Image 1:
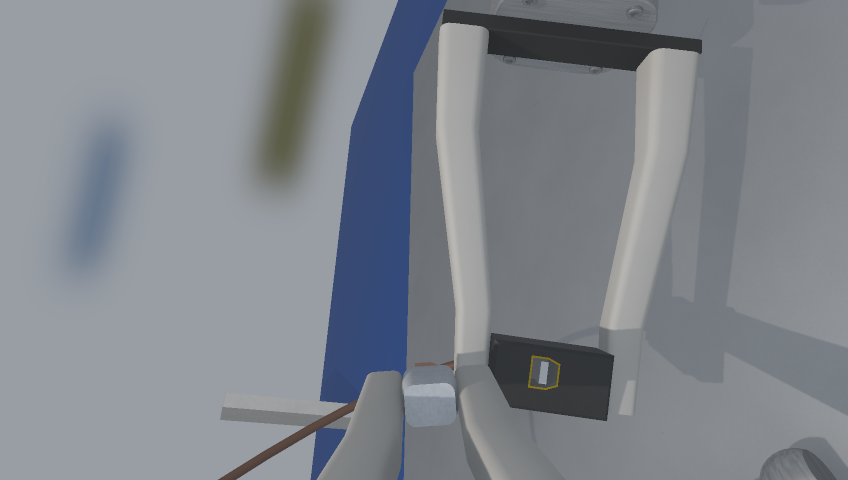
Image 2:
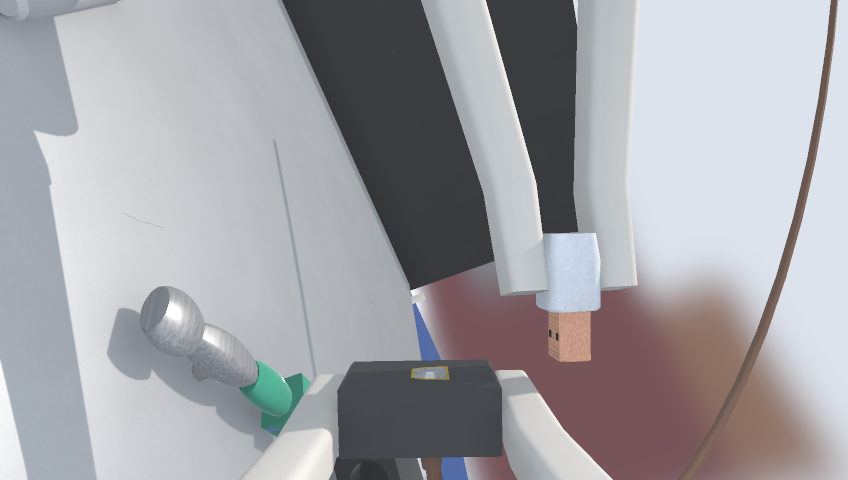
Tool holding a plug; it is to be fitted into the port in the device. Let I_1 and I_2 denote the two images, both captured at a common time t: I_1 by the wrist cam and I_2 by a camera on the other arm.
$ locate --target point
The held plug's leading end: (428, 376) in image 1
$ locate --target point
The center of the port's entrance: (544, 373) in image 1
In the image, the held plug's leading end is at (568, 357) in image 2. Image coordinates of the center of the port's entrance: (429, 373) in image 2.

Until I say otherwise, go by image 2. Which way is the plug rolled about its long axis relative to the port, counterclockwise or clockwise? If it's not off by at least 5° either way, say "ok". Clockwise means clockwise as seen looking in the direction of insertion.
counterclockwise

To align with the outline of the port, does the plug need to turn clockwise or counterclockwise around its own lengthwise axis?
clockwise

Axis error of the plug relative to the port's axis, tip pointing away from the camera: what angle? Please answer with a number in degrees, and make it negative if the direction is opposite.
0

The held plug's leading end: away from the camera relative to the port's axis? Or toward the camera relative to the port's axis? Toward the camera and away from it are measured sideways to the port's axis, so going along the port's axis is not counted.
away

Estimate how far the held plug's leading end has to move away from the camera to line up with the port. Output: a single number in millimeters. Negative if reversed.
-9.9
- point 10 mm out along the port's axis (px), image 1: (553, 381)
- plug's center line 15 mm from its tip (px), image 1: (429, 388)
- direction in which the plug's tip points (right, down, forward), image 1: [0.00, 0.07, 1.00]
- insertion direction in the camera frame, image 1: [0.00, 0.07, 1.00]
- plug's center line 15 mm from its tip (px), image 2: (567, 295)
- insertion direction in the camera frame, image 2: [0.02, 1.00, 0.04]
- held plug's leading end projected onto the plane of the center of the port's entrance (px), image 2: (568, 364)
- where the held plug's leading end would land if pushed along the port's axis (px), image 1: (428, 374)
